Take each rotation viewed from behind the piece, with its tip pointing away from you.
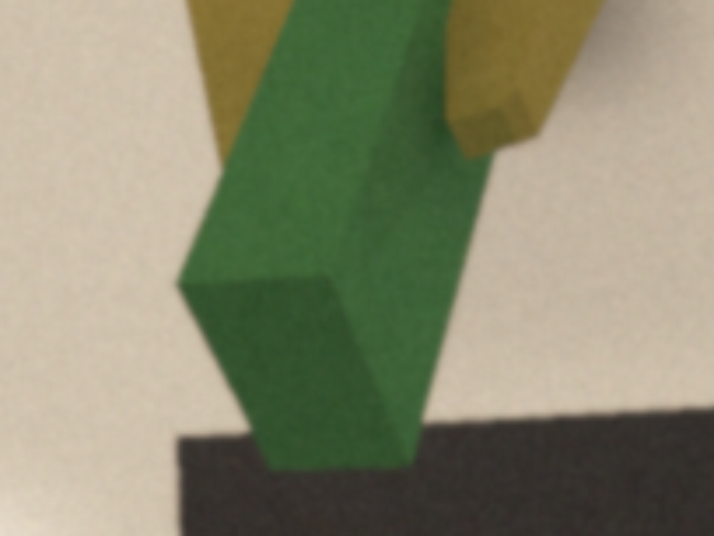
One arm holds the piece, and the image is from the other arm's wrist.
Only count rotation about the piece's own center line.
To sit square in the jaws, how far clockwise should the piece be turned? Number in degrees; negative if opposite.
7
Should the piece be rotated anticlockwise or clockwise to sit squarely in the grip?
Clockwise
